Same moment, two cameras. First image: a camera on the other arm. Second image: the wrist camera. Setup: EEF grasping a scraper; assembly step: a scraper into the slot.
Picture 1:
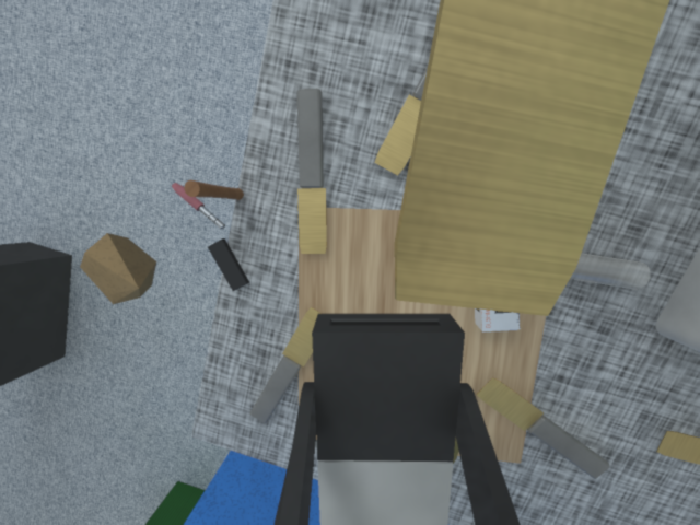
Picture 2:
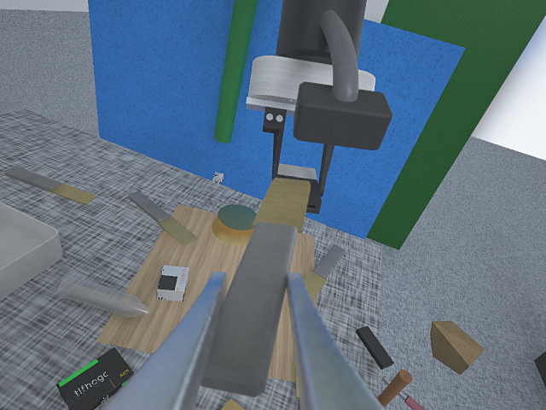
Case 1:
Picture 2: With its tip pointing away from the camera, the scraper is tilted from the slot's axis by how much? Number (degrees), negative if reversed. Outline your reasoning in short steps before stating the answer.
Tip at (292, 179)
50 mm back along its center line: (280, 216)
If it were straight, that would be at (294, 219)
The difference has a component of 3.0 px closer to the camera
At about 1.46 px/mm, that's 3.0 / 1.46 = 2.1 mm
Its rear end leans asin(2.1 / 50) = 2° that way, so its tip points farther from the camera
Final answer: +2
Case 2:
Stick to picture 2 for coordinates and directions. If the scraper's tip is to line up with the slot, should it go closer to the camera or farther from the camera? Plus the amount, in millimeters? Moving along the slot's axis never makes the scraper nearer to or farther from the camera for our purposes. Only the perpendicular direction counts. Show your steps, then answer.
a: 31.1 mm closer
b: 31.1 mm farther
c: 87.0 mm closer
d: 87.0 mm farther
Picture 2: tip at (292, 179), slot at (297, 204)
Picture 1: tip at (473, 307), slot at (385, 322)
Let g be the gap along the axis, d the offset away from picture 2's camera, and s the offset to the right in picture 2
s ≈ -2.6 mm
In picture 2 it looks -18.0 mm out along the axis: 0.52 g + 0.85 d + 0.01 s = -18.0
In picture 1 it looks 2.7 mm out along the axis: 0.91 g + 0.4 d - 0.14 s = 2.7
Solving: g = 16.2 mm, d = -31.1 mm
Final answer: b
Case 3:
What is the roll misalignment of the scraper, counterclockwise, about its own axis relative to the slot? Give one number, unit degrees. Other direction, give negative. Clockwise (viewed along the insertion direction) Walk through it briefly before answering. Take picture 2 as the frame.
Across its tip, its midline runs from (275, 178) to (309, 181)
Matched to the slot, that would run from (275, 176) to (308, 183)
So it's rolled about 7° counterclockwise
Final answer: +7
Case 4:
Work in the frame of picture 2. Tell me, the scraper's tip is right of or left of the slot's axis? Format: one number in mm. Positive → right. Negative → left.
-2.6
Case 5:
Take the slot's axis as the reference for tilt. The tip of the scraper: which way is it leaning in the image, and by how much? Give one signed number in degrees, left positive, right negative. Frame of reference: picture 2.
-9°
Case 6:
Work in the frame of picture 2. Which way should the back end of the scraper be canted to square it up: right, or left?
It should be canted right.
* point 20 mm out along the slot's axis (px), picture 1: (387, 247)
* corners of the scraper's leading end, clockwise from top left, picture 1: (396, 298), (542, 313), (546, 315), (398, 300)
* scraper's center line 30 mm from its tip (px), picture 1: (534, 84)
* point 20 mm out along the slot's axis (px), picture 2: (298, 218)
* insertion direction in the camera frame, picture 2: [0.03, -0.52, 0.85]
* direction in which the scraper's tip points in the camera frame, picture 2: [0.18, -0.49, 0.85]
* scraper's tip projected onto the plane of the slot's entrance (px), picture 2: (291, 170)
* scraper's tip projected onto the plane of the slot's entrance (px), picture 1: (464, 400)
